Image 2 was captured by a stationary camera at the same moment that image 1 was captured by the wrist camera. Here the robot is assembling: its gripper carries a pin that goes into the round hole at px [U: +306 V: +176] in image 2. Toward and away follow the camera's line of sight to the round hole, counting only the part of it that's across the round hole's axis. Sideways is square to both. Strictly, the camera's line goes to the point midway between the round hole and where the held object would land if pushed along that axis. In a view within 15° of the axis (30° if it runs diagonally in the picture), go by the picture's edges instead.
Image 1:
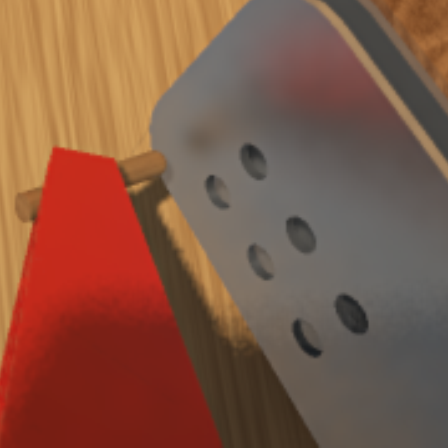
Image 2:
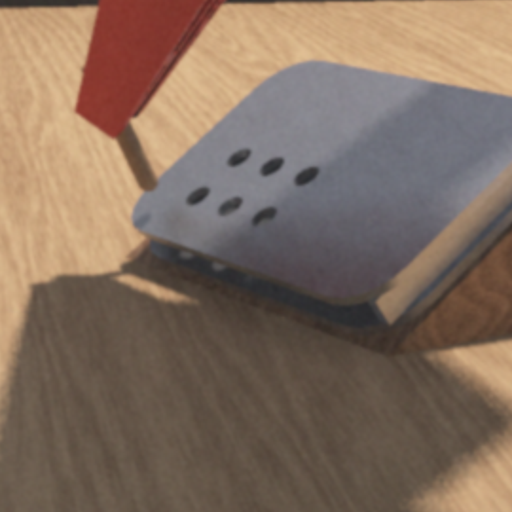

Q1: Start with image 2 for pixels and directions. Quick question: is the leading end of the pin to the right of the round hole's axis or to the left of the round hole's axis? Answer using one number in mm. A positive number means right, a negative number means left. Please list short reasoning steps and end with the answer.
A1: Tip at (152, 190), round hole at (306, 176)
Gap along the axis ≈ 3.4 mm
Pushed straight in, it lands at (160, 202)
Its miss has a component of 136.3 px left
Scale that way ≈ 4.81 px/mm
Offset = 136.3 / 4.81 = 28.3 mm
Answer: -28.3
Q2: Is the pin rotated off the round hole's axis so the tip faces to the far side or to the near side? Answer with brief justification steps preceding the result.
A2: If it were straight, the pin would be seen about 64° from end-on
It's seen about 71° from end-on
Its rear end leans 71 - 64 = 7° to the far side, so its tip points to the near side
Answer: Near side
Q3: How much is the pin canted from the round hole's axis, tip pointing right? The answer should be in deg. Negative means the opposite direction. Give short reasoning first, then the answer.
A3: Tip at (152, 190)
10 mm back along its center line: (132, 150)
If it were straight, that would be at (128, 155)
The difference has a component of 5.9 px right
At about 4.75 px/mm, that's 5.9 / 4.75 = 1.2 mm
Its rear end leans asin(1.2 / 10) = 7° that way, so its tip points left
Answer: -7
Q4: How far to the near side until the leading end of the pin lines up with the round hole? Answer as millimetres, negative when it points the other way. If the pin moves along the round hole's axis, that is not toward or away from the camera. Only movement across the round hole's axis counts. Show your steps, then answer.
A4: Image 2: tip at (152, 190), round hole at (306, 176)
Image 1: tip at (162, 160), round hole at (351, 314)
Let g be the gap along the axis, d the offset away from image 2's camera, and s the offset to the right in image 2
s ≈ -28.3 mm
In image 2 it looks 14.8 mm out along the axis: 0.88 g + 0.47 d + 0.02 s = 14.8
In image 1 it looks -36.0 mm across the axis (down is positive): -0.89 d + 0.45 s = -36.0
Solving: g = 3.5 mm, d = 26.1 mm
Answer: 26.1
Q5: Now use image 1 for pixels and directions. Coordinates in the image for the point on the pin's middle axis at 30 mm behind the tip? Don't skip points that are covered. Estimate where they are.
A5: (26, 206)
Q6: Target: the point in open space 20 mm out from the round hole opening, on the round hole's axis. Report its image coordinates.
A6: (260, 385)
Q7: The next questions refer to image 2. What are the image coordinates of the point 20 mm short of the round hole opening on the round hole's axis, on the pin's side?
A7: (259, 100)
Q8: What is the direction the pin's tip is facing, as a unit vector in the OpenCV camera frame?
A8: [0.40, 0.84, 0.37]
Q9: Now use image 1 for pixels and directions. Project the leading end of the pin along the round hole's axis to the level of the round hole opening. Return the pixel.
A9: (177, 153)
